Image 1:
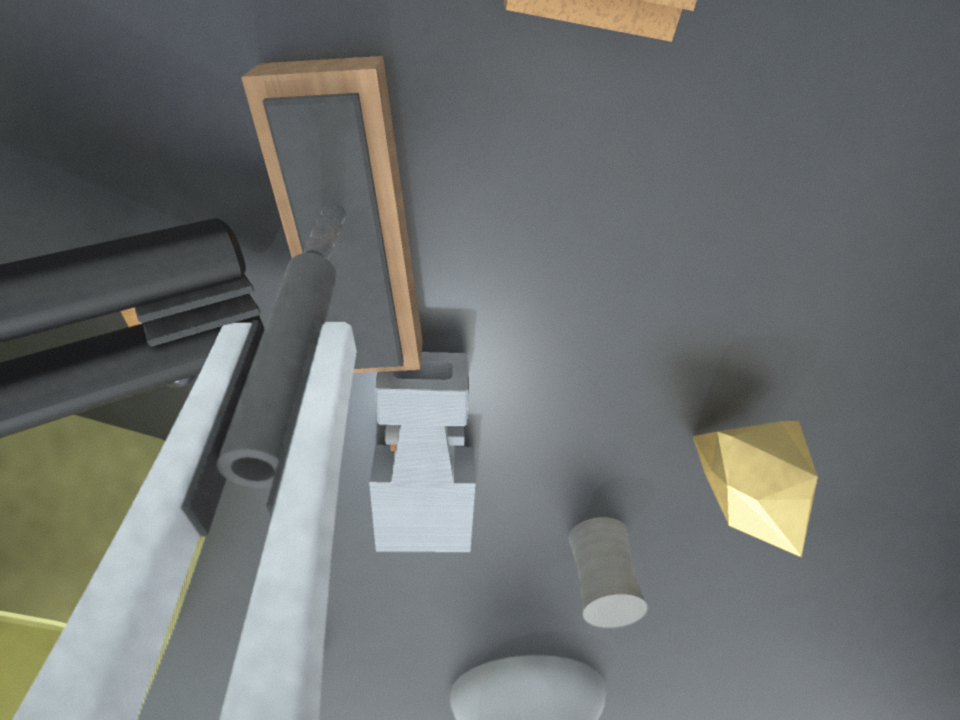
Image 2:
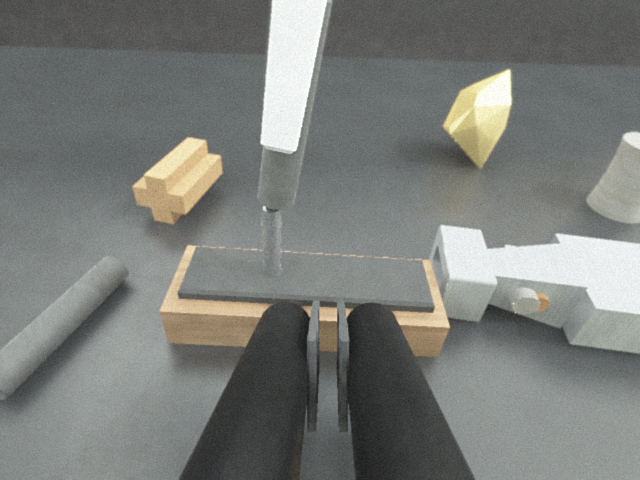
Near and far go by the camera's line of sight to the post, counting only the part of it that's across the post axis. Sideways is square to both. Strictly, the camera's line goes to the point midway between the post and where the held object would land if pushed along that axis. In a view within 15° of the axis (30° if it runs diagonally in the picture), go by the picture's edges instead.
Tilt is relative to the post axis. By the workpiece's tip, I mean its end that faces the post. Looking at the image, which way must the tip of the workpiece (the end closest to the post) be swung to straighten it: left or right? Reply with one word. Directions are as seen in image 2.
right
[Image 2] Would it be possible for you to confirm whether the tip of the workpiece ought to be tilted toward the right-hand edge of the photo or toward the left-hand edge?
It ought to be tilted toward the right-hand edge.
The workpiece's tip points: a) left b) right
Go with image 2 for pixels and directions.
a
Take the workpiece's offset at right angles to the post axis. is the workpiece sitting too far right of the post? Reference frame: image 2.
yes
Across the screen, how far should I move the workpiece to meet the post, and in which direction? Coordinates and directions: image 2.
1.3 mm to the left
